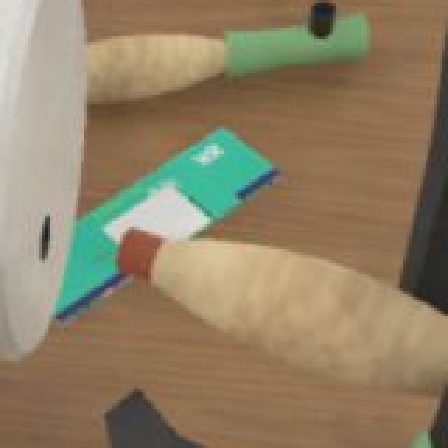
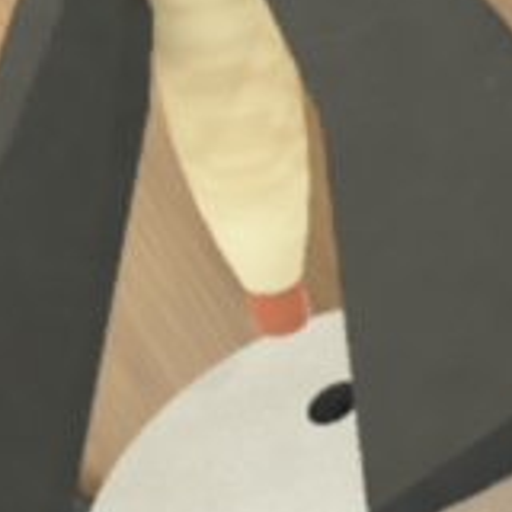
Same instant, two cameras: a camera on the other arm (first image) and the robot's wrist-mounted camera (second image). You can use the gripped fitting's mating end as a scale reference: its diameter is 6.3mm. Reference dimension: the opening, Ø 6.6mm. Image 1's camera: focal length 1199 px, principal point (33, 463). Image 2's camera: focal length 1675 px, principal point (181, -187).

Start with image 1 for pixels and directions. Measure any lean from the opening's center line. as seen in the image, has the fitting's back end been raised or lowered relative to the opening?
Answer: it's been lowered.

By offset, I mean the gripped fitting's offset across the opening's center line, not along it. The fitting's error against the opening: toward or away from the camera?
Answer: Away

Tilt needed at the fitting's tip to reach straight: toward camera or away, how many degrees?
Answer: Toward, 9.2°

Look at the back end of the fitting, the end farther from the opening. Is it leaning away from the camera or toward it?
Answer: Toward it

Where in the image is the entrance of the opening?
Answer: (45, 238)

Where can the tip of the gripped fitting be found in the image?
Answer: (124, 248)

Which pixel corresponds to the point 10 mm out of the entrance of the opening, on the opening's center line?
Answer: (117, 246)

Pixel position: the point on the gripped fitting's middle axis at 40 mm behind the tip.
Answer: (407, 347)

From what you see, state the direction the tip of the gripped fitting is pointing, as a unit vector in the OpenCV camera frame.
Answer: [-0.89, -0.37, 0.28]

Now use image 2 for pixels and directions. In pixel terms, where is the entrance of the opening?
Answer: (334, 402)

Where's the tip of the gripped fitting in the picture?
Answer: (282, 320)

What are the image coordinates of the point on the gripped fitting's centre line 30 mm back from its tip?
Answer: (224, 66)

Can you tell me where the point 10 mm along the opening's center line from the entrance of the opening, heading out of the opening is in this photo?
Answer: (293, 330)

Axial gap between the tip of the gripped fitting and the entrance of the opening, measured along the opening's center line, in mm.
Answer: 10.8 mm

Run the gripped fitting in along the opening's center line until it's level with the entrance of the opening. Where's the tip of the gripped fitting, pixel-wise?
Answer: (326, 398)

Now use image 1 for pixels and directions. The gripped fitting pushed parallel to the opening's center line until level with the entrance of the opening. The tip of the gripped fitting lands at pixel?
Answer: (47, 239)

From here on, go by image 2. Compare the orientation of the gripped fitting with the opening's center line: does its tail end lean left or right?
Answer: Right
